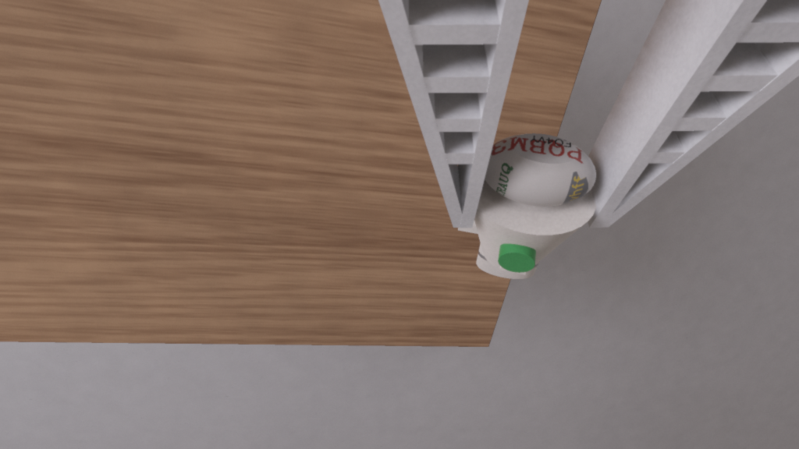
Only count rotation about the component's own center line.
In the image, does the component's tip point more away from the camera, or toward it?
away

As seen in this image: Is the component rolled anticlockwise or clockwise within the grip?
clockwise
